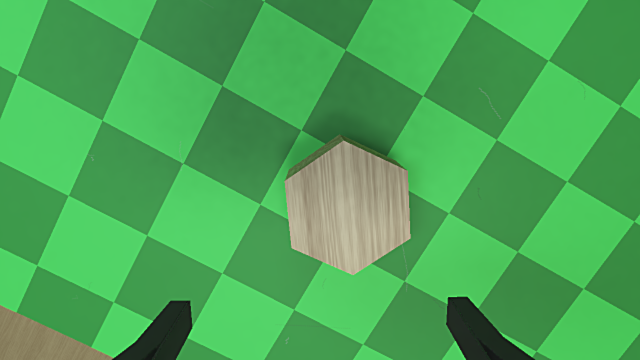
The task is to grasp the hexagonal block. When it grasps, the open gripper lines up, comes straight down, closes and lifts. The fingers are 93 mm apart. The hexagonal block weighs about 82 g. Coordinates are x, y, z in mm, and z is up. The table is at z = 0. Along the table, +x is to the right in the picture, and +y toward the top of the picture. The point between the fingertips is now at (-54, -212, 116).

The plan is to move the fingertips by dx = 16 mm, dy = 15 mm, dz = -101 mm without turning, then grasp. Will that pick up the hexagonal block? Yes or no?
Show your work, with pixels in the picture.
Open fingertips: (268, 202) and (423, 200)
Their height above the table: 16 mm
Way in: clear.
The fingers overlap it by 19 mm from their tips.
Width at the pads: 67 mm
Once gripped, the pads press on it about 5° from head-on.
Weight: about 82 g
Center of mass: (346, 202), 0 mm horizontally from the middle of where it's gripped
The pads can hold that.
Answer: Yes

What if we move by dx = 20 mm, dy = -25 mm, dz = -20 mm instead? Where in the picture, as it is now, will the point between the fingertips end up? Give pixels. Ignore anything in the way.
(365, 340)

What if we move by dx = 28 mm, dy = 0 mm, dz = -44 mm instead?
(377, 263)

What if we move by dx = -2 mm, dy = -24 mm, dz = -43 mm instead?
(313, 309)

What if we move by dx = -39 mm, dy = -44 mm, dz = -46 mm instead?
(239, 345)

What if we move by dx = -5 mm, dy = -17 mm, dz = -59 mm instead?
(308, 282)

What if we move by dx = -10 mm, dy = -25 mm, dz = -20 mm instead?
(296, 339)

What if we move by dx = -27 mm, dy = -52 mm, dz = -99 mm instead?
(276, 305)
